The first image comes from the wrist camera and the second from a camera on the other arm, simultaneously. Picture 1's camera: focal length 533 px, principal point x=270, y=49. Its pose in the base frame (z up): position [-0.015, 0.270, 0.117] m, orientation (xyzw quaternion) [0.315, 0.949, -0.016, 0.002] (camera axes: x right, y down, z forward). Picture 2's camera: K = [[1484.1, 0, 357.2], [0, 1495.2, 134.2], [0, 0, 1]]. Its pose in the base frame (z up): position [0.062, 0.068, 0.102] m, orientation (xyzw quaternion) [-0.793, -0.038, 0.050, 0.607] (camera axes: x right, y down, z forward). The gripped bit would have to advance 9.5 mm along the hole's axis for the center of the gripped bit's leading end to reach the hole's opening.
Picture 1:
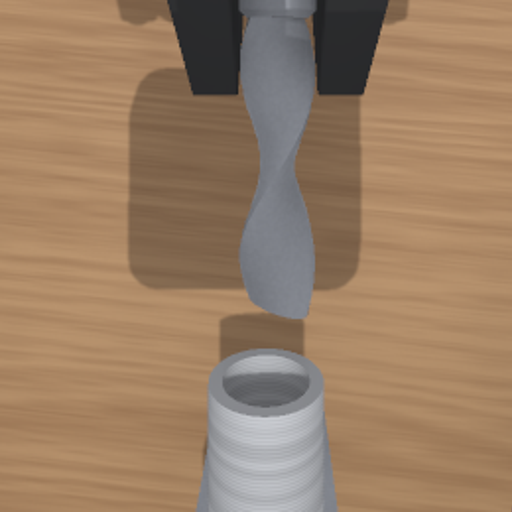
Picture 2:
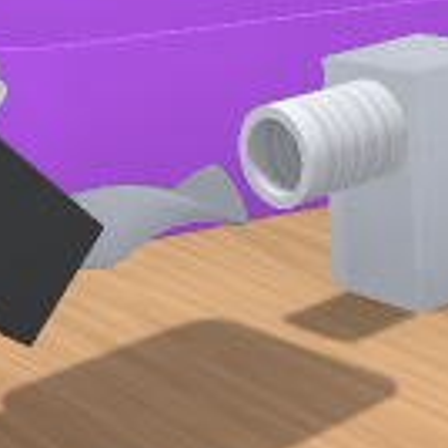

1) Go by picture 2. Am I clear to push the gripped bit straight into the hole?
Not yet. Tilt the gripped bit's back end 2° down in the image, pivoting on its leading end. Move the gripped bit 4 mm up in the image and 3 mm toward the camera. Then slide it straight in.
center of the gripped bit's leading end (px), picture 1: x=276, y=304
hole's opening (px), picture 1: x=266, y=379
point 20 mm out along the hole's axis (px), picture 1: x=266, y=249
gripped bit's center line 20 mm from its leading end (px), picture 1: x=277, y=182
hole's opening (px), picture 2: x=274, y=157
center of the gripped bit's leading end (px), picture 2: x=227, y=194
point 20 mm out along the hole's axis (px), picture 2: x=183, y=185
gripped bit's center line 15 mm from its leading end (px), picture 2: x=157, y=213
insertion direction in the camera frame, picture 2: [0.69, -0.21, 0.69]
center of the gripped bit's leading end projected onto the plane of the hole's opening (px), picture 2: x=268, y=181
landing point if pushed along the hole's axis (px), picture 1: x=276, y=362
